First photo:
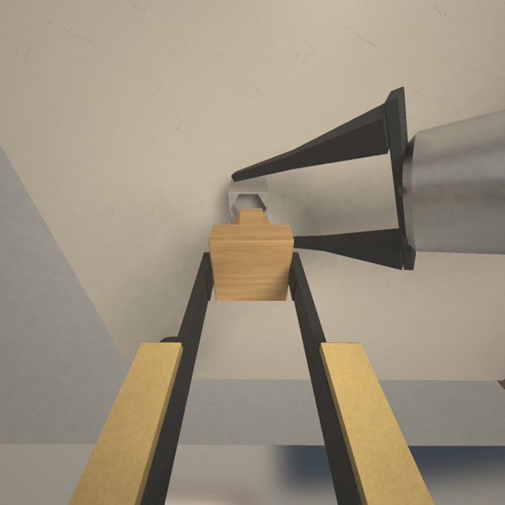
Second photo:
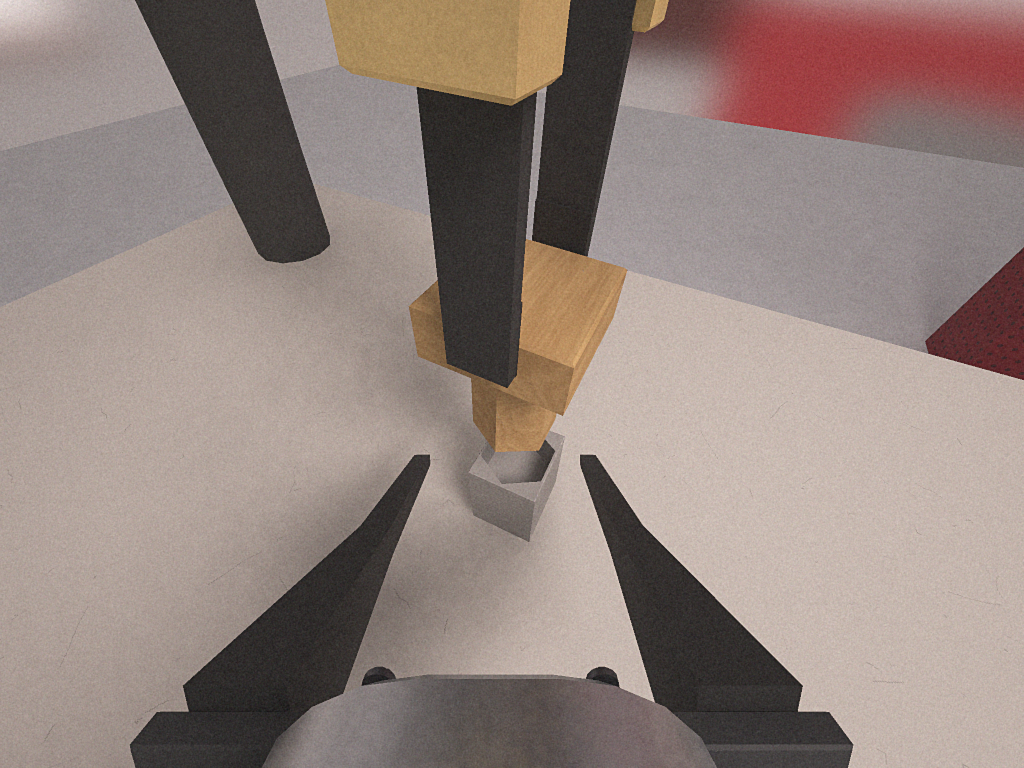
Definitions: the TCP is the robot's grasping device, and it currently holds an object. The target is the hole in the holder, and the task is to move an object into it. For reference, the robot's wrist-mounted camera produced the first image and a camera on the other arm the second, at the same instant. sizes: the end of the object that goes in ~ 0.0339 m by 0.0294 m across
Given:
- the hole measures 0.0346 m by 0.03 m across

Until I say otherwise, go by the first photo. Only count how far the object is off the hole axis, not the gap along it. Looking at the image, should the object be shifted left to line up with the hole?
Yes

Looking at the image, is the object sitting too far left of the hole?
No

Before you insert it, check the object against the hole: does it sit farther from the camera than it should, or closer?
Farther

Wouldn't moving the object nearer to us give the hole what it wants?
Yes
